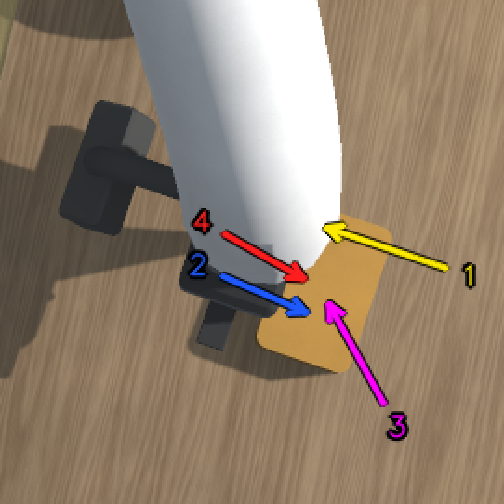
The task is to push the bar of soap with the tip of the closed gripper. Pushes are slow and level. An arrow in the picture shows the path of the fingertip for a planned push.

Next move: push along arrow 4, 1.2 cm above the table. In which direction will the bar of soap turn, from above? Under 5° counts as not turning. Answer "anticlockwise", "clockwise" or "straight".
straight
